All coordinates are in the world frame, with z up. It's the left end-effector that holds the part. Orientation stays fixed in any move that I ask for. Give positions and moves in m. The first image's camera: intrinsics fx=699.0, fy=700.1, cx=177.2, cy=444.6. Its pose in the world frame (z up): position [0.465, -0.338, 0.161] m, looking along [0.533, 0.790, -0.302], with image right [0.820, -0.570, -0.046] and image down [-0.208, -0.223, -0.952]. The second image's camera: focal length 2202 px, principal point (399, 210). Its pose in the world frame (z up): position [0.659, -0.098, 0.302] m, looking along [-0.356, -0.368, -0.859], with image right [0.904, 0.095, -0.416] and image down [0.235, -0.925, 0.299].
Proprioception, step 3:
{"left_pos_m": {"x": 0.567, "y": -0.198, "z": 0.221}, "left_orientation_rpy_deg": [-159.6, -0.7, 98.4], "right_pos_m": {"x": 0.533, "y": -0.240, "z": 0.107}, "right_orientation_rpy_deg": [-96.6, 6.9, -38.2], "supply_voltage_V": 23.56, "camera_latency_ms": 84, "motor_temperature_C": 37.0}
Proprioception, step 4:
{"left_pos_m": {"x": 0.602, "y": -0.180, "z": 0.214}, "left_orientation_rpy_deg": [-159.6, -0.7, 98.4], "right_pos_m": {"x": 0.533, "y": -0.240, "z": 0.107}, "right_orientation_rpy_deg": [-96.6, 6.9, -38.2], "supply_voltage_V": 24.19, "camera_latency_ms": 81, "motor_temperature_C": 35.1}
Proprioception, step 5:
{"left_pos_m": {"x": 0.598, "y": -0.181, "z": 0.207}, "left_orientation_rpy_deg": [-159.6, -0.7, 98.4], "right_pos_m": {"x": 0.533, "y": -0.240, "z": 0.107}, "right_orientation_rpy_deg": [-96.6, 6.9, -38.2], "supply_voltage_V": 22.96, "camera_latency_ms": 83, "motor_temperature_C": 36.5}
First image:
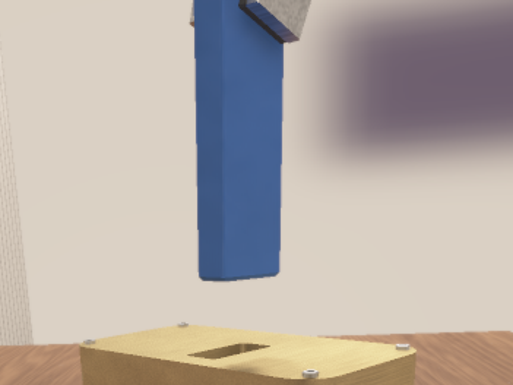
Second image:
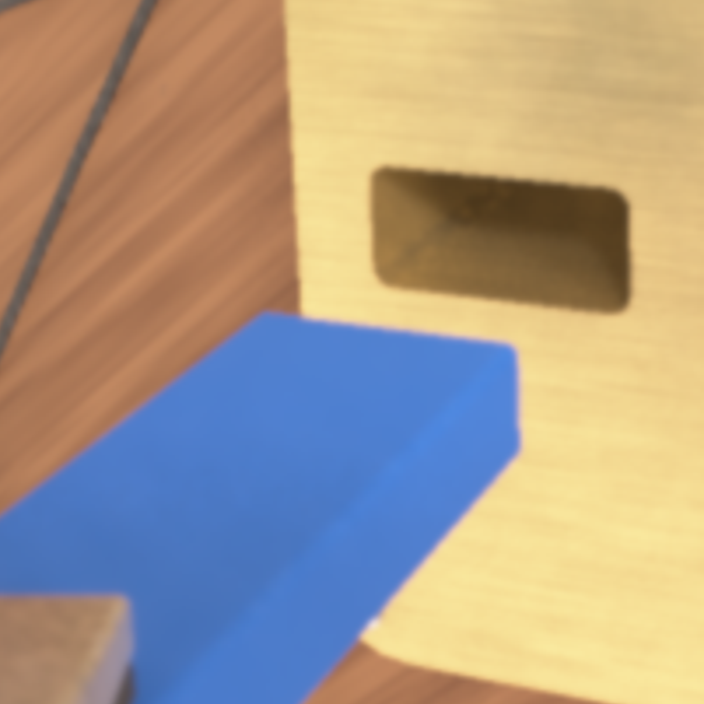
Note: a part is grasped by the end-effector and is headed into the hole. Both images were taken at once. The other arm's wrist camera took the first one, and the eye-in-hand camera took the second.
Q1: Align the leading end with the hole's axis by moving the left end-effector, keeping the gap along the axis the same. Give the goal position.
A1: {"x": 0.598, "y": -0.175, "z": 0.207}

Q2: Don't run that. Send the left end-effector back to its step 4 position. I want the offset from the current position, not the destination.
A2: {"x": 0.004, "y": 0.001, "z": 0.007}
